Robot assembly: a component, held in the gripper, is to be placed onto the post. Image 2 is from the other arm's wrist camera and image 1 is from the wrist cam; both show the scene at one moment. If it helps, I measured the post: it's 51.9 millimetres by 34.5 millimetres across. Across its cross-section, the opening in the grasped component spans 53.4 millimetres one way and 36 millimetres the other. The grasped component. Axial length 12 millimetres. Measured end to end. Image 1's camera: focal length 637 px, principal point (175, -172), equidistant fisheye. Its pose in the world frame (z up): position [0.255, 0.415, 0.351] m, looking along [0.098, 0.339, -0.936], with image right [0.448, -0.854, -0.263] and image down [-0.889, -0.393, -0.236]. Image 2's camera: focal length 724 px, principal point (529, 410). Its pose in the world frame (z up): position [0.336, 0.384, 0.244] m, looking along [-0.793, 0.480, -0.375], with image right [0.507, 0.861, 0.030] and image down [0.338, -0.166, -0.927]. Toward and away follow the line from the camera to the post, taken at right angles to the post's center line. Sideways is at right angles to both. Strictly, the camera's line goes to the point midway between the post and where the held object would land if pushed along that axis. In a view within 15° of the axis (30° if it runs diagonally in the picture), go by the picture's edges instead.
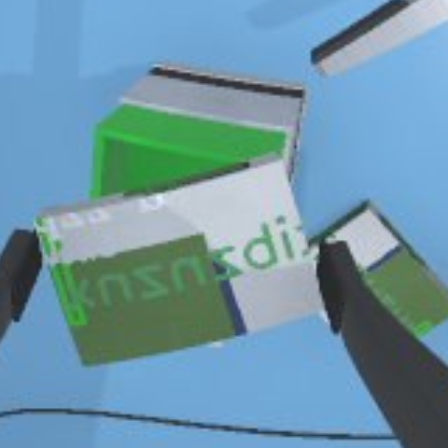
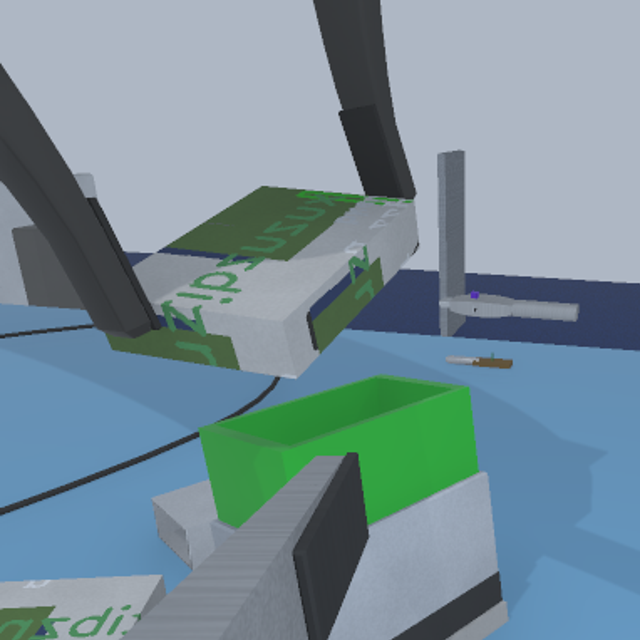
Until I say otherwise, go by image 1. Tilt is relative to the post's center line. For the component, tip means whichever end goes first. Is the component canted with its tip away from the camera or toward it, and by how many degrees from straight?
Tip away from the camera, 20°

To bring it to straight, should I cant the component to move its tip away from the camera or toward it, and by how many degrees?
Tip toward the camera, 20°

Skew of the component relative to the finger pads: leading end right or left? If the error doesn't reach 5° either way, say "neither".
neither

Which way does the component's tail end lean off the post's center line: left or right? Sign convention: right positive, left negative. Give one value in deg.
+7

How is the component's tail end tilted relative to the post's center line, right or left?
Right

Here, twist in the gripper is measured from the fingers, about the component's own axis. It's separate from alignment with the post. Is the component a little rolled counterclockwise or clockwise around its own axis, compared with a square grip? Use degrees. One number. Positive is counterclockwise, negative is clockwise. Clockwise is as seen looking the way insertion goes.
+18

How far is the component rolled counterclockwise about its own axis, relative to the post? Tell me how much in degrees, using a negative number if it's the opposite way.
+24

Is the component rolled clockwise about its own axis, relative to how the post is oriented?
No

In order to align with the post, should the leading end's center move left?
Yes

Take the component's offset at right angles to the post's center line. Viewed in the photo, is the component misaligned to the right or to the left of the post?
Right
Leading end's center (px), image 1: (181, 256)
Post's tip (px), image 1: (176, 199)
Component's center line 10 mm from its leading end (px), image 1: (180, 270)
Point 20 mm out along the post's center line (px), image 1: (154, 233)
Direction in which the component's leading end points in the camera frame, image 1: [0.02, 0.34, 0.94]
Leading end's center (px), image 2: (283, 294)
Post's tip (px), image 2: (339, 406)
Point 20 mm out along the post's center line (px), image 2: (325, 321)
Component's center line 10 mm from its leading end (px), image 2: (272, 251)
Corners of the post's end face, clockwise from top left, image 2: (197, 427), (380, 373), (469, 386), (281, 452)
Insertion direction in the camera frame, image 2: [0.08, 0.96, 0.28]
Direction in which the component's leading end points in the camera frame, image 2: [0.01, 0.80, 0.60]
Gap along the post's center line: 27.7 mm
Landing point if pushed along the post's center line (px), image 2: (305, 417)
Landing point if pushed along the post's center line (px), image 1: (208, 206)
